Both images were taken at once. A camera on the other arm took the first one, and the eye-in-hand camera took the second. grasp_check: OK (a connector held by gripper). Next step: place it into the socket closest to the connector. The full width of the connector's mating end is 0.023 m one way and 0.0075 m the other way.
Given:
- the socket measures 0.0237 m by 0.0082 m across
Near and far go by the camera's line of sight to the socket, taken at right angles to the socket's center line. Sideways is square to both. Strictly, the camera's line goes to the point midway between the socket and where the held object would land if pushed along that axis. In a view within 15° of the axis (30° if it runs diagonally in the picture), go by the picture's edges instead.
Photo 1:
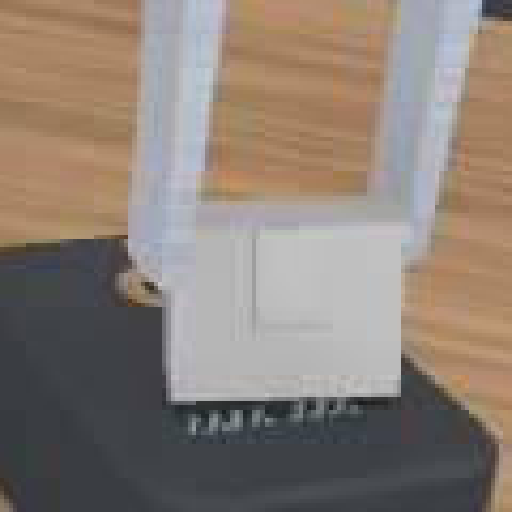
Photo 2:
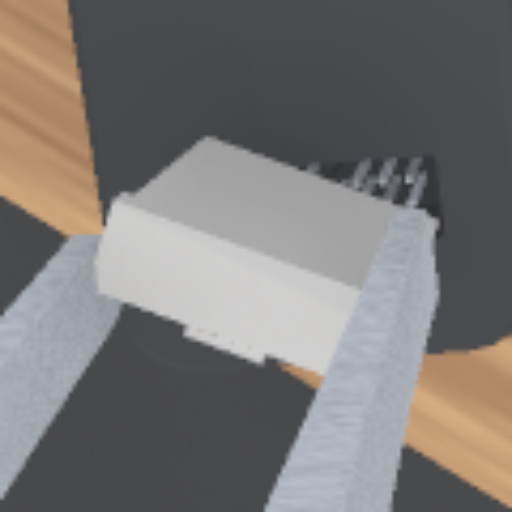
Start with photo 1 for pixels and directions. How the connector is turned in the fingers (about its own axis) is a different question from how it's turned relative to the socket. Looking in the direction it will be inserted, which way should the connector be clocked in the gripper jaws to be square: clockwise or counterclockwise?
Counterclockwise

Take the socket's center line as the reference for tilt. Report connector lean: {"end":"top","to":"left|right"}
{"end":"top","to":"left"}

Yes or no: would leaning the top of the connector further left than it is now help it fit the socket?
no

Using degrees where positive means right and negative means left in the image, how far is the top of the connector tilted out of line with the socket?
-7°

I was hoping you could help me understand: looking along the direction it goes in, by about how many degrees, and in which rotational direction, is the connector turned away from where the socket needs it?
23° clockwise

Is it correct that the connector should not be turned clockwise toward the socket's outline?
Yes

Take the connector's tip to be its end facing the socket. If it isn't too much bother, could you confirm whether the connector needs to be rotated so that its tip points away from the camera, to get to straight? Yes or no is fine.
Yes

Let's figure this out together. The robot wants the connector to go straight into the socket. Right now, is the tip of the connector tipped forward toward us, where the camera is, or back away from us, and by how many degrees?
Forward toward us, 3 degrees.

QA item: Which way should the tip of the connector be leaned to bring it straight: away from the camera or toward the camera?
The tip should be leaned 3° away from the camera.
